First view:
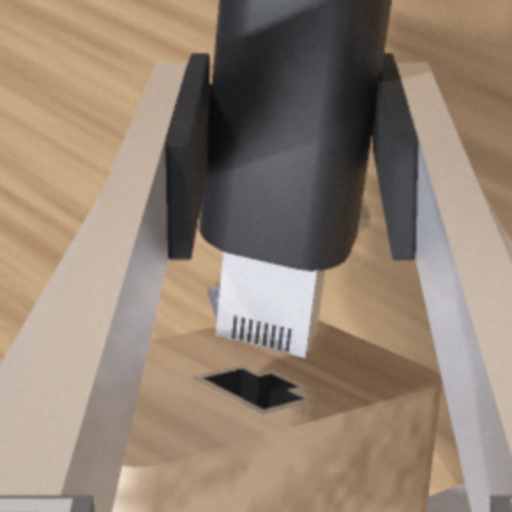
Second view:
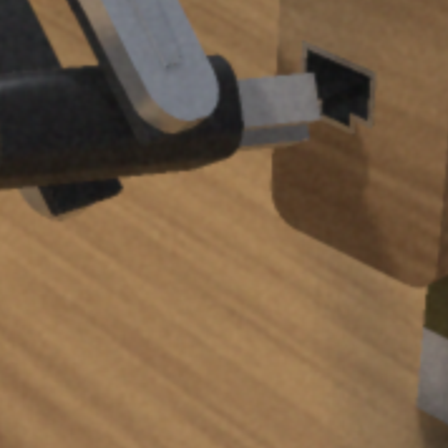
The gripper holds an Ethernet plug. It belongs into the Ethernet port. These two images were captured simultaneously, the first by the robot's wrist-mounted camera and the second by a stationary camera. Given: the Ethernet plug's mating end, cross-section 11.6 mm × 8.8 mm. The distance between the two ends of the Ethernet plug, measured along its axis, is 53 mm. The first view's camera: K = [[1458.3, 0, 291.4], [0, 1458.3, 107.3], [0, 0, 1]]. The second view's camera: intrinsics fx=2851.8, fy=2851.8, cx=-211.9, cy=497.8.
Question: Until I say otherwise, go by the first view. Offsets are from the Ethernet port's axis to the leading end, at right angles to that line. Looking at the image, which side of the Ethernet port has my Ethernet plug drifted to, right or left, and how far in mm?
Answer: Right, 1.1 mm
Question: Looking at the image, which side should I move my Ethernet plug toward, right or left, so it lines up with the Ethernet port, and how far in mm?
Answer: Left, 1.1 mm
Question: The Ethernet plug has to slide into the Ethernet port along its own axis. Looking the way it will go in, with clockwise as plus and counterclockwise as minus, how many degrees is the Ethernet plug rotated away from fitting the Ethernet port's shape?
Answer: -34°
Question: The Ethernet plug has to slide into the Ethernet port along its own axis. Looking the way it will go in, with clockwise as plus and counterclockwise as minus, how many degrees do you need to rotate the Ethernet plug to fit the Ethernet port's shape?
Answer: +34°
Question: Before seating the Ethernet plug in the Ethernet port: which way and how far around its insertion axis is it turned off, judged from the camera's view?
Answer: counterclockwise 34°
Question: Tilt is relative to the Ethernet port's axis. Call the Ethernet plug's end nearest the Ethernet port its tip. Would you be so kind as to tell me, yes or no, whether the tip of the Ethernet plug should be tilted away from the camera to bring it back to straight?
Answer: No
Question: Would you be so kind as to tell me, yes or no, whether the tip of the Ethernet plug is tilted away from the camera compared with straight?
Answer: Yes
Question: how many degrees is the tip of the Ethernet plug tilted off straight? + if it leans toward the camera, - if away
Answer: -17°
